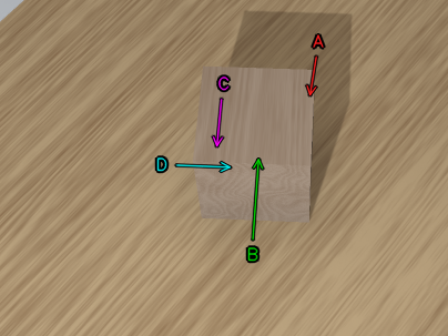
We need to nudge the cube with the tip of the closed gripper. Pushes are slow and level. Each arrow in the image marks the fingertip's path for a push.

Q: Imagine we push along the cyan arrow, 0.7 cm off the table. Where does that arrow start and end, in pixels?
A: From [176, 165] to [229, 167]

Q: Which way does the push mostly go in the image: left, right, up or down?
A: right

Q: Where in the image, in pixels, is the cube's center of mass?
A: [257, 145]

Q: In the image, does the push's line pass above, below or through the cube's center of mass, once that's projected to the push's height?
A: Through it

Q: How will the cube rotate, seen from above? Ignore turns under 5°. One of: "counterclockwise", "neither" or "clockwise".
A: neither
